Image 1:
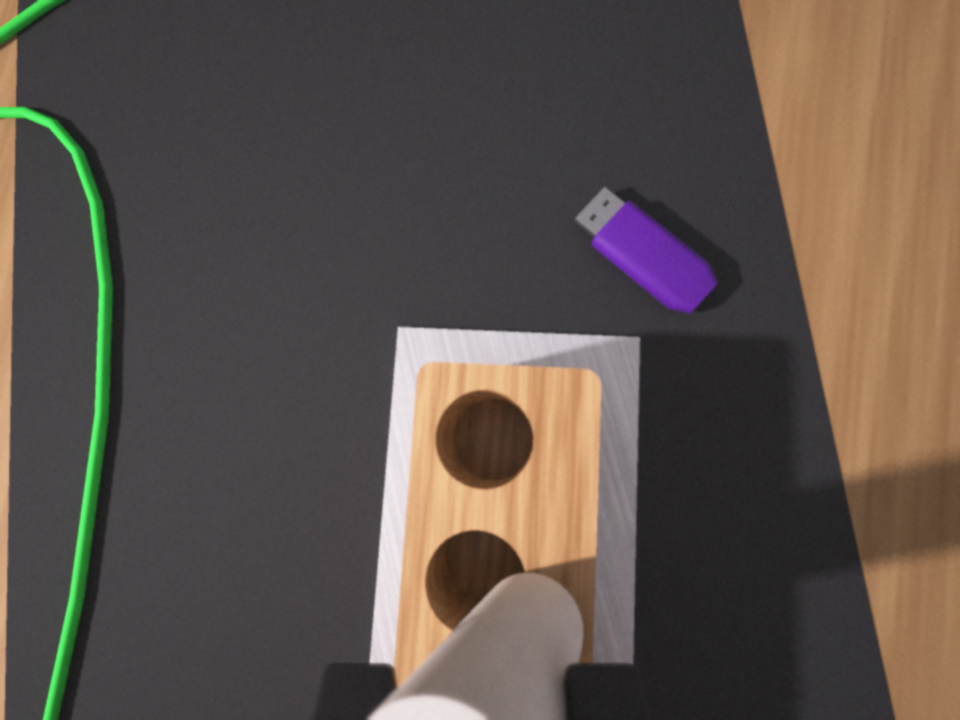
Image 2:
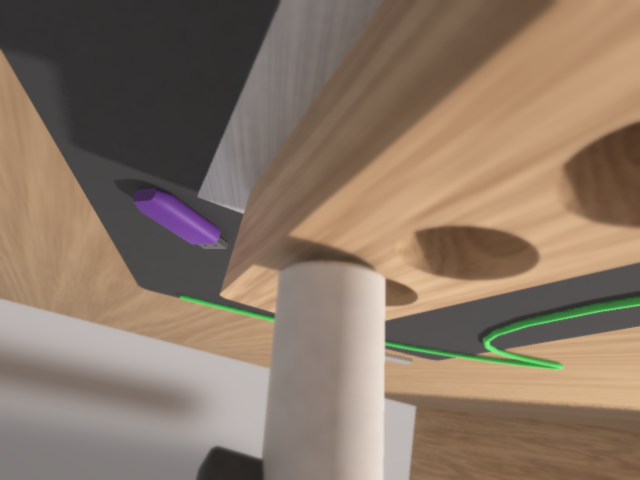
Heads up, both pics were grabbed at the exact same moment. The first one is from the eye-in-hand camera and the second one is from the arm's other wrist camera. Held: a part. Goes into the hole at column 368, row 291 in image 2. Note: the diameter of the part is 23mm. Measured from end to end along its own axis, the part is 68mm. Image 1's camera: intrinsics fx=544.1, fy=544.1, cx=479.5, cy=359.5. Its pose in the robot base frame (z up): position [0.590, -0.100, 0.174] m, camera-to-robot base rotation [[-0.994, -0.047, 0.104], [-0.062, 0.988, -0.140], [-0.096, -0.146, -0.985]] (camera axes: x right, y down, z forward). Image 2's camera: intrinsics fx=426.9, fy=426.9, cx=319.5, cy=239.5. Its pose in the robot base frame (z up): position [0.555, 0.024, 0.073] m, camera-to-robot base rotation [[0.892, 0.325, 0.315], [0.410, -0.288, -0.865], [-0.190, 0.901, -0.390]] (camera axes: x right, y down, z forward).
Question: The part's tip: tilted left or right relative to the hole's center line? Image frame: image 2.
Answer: left

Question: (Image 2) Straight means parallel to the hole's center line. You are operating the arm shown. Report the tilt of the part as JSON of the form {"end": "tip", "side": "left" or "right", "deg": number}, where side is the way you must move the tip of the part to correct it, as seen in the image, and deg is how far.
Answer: {"end": "tip", "side": "right", "deg": 7}

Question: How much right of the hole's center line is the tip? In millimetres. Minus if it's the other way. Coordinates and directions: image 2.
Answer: -8.9

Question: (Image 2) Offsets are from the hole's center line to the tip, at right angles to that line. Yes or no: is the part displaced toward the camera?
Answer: Yes

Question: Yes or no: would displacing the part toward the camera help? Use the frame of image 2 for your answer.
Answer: No

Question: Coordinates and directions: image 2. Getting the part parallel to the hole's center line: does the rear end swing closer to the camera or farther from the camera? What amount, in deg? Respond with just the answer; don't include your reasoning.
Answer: closer, 5°
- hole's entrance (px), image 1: (475, 583)
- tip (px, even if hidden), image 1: (531, 625)
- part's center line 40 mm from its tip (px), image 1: (492, 701)
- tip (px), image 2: (331, 274)
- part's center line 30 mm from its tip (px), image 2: (324, 423)
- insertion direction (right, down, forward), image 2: [0.19, -0.90, 0.39]
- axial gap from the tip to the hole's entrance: 1.7 mm
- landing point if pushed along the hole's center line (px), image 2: (333, 267)
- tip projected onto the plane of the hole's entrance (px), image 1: (531, 622)
